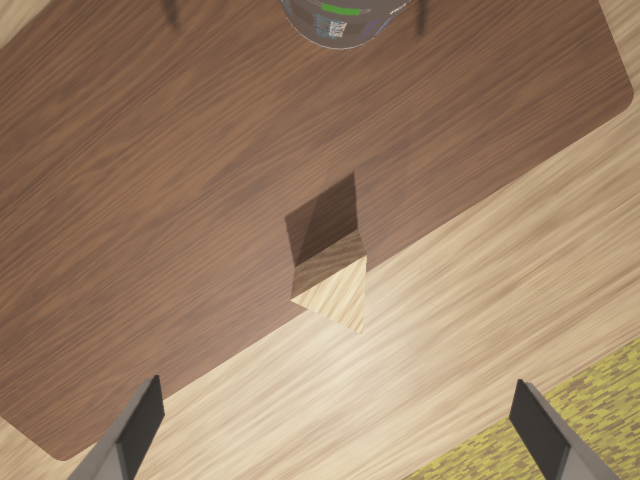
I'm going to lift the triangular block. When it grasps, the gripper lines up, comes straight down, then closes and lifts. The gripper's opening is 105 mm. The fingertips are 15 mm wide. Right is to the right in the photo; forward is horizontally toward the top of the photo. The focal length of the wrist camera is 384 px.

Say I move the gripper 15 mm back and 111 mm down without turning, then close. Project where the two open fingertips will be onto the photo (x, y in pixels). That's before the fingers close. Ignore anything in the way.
(237, 278) and (417, 280)

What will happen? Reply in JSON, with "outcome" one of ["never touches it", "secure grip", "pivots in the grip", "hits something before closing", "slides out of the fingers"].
{"outcome": "secure grip"}

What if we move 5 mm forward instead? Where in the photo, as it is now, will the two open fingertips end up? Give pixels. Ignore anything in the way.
(160, 381) and (515, 384)

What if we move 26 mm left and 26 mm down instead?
(118, 343) and (407, 346)
